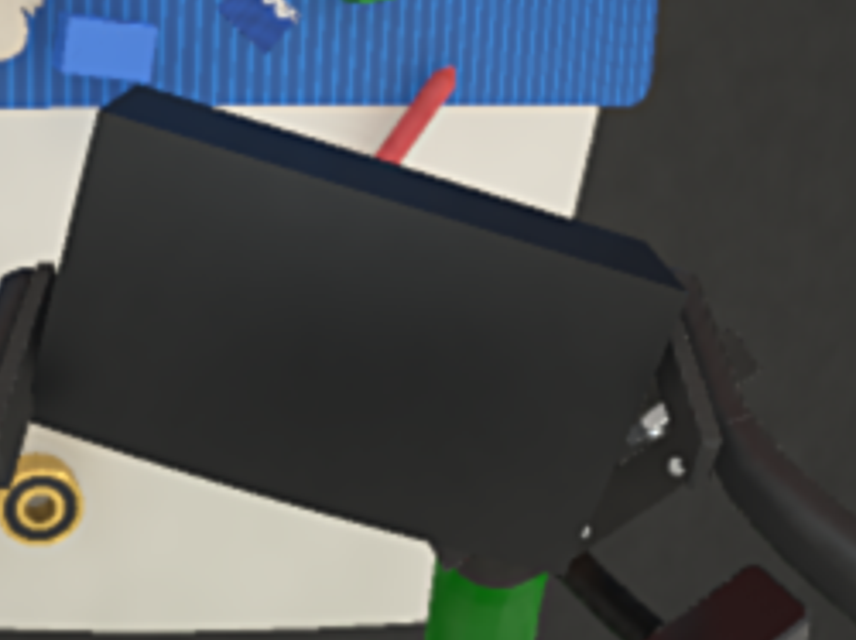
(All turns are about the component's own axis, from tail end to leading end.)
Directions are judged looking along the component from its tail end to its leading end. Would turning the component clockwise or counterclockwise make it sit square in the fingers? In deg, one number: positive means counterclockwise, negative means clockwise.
17
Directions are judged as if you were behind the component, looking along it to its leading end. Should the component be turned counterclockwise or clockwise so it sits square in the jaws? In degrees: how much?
counterclockwise, 17°
